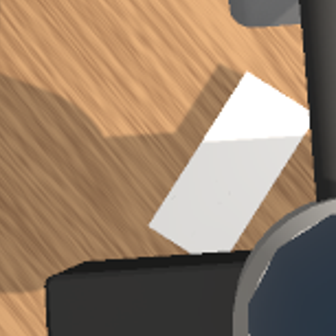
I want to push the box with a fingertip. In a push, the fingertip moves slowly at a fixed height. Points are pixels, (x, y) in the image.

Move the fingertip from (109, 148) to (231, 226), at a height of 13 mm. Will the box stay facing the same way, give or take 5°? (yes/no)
no
